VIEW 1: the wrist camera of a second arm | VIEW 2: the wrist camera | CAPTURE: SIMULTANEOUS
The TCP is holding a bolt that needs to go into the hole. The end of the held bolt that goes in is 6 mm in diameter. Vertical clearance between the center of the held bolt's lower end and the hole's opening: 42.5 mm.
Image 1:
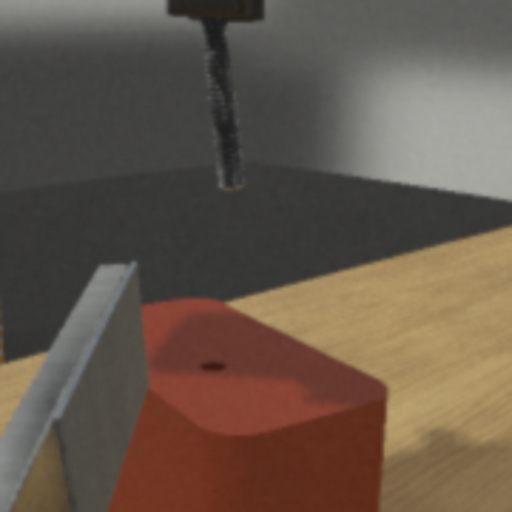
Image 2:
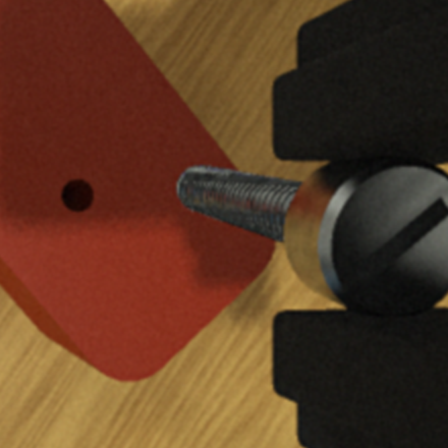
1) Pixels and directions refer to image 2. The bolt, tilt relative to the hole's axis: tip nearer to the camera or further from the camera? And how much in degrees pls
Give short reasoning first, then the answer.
Tip at (198, 187)
30 mm back along its center line: (308, 216)
If it were straight, that would be at (343, 165)
The difference has a component of 40.2 px nearer to the camera
At about 10.34 px/mm, that's 40.2 / 10.34 = 3.9 mm
Its tail end leans asin(3.9 / 30) = 7° that way, so its tip points further from the camera
=> 7° further
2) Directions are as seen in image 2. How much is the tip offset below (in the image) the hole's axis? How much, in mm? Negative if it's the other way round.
2.1
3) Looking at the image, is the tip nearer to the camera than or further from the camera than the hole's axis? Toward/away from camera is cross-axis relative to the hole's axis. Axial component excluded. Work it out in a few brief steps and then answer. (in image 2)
Image 2: tip at (198, 187), hole at (77, 195)
Image 1: tip at (232, 185), hole at (213, 366)
Let g be the gap along the axis, d the offset away from image 2's camera, and s the offset downward in image 2
s ≈ 2.1 mm
In image 2 it looks 15.3 mm out along the axis: 0.26 g + 0.96 d - 0.03 s = 15.3
In image 1 it looks 38.8 mm out along the axis: 0.93 g - 0.01 d - 0.36 s = 38.8
Solving: g = 42.6 mm, d = 4.5 mm
=> further
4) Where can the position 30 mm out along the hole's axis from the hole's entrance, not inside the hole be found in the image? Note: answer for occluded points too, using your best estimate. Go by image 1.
(212, 240)
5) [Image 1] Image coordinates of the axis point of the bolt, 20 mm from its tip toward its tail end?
(221, 95)
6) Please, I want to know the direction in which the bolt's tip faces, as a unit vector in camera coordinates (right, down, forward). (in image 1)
[0.09, 0.90, 0.43]
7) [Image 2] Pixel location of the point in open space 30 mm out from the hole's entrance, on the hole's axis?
(131, 184)
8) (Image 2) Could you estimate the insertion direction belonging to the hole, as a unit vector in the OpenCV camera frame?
[-0.20, 0.00, 0.98]
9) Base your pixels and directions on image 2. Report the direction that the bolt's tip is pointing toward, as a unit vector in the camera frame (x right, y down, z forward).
[-0.10, -0.15, 0.98]
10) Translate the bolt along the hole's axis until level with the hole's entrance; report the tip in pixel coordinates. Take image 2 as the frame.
(102, 202)
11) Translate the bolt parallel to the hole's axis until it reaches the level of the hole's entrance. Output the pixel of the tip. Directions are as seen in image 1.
(232, 369)
